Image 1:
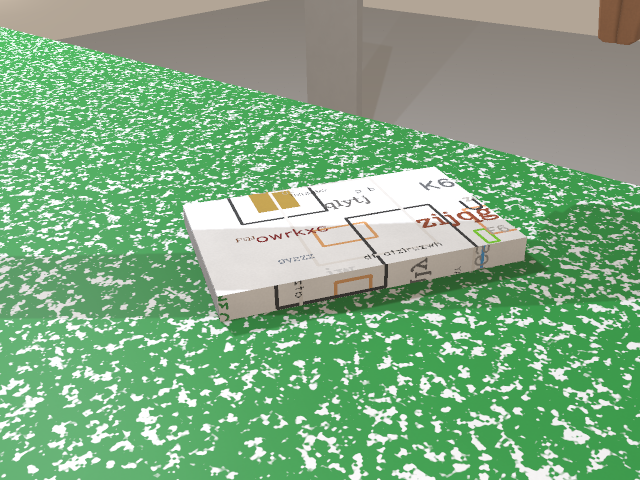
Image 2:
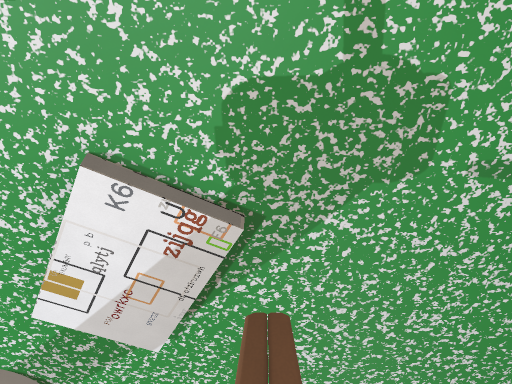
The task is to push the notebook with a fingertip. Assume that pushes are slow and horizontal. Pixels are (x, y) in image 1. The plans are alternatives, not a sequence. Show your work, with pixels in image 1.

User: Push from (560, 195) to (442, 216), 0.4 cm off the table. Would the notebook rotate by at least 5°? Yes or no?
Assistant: Center of mass: (345, 231)
Looking along the push, its line passes 0.1 cm right of the center of mass.
That leaves almost no lever to turn it.
Answer: No

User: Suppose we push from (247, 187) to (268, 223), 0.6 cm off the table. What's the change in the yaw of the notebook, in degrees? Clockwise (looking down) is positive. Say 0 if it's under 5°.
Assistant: Center of mass: (345, 231)
Looking along the push, its line passes 3.1 cm right of the center of mass.
Pushing on the right turns it counterclockwise.
Answer: -16

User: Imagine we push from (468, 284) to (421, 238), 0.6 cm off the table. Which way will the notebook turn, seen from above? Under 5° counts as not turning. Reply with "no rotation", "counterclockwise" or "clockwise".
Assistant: Center of mass: (345, 231)
Looking along the push, its line passes 2.9 cm right of the center of mass.
Pushing on the right turns it counterclockwise.
Answer: counterclockwise
